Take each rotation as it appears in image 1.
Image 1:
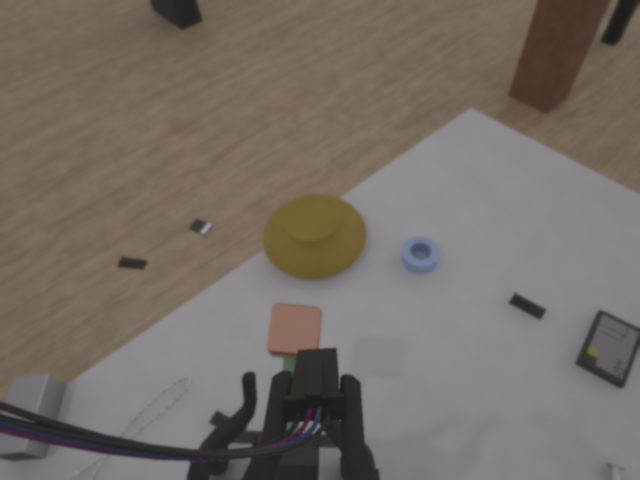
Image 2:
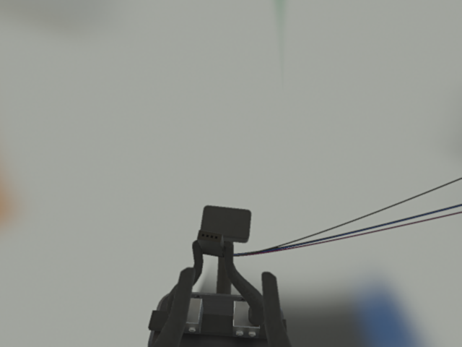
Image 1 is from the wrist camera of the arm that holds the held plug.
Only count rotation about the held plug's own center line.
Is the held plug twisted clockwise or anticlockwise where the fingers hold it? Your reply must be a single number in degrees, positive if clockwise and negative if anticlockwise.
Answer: -7
